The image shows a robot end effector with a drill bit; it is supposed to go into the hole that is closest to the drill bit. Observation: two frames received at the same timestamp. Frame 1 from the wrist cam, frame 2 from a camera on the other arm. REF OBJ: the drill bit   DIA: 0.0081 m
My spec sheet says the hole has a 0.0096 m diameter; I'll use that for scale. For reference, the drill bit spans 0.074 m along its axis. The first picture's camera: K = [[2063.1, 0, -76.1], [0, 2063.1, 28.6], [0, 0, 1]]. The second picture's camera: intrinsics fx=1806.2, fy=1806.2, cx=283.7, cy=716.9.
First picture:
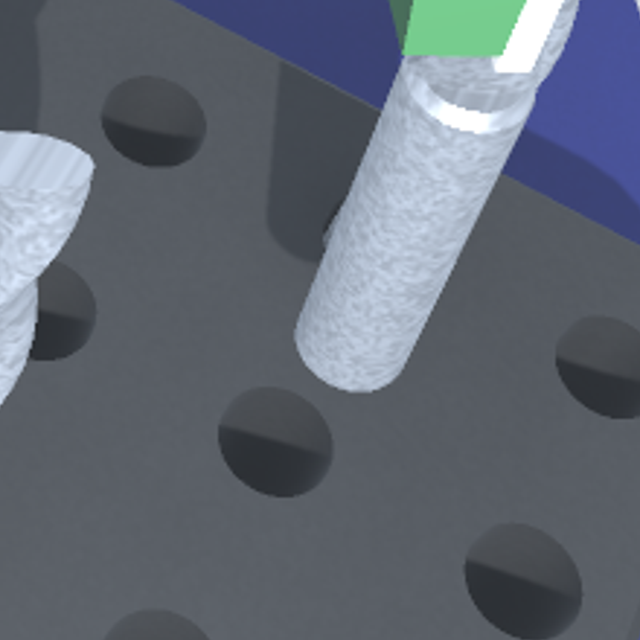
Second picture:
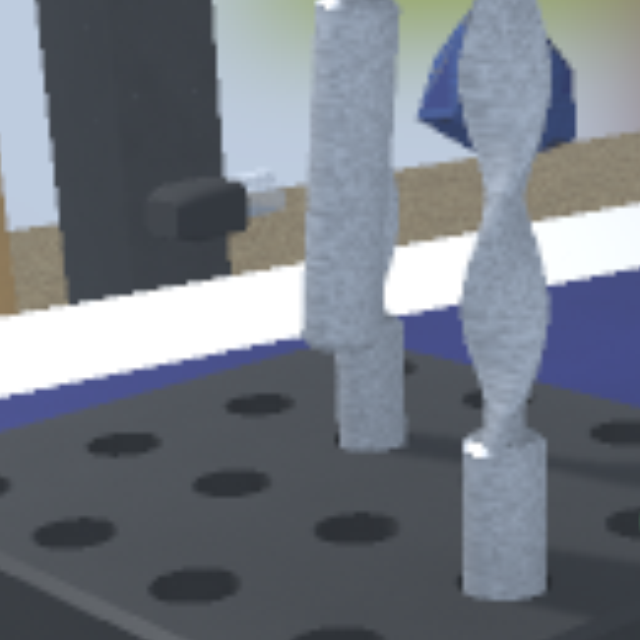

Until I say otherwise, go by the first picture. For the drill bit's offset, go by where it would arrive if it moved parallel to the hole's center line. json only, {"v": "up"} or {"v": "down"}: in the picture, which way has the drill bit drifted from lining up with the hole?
{"v": "down"}

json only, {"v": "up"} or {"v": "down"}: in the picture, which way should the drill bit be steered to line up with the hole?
{"v": "up"}

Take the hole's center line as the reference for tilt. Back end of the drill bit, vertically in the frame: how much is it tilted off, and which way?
4°, up

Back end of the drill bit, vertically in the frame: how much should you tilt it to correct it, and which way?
4°, down

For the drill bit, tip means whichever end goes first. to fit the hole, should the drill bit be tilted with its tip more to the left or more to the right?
left

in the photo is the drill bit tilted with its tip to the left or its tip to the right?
right

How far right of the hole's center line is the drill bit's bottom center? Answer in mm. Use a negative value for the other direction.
0.1
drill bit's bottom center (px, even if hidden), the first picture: (348, 347)
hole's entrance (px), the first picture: (275, 441)
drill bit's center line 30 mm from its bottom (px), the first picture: (457, 103)
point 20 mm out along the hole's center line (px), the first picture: (346, 333)
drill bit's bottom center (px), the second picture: (340, 345)
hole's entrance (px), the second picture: (357, 528)
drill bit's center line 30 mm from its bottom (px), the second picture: (356, 34)
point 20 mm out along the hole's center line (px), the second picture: (350, 345)
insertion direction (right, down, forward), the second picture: [0.05, 0.89, 0.45]
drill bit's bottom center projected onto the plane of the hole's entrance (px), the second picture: (347, 527)
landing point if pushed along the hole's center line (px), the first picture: (277, 453)

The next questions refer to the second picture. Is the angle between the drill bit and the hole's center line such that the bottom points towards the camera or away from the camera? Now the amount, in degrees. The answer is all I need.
towards, 1°

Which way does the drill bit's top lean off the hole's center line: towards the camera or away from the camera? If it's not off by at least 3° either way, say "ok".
ok
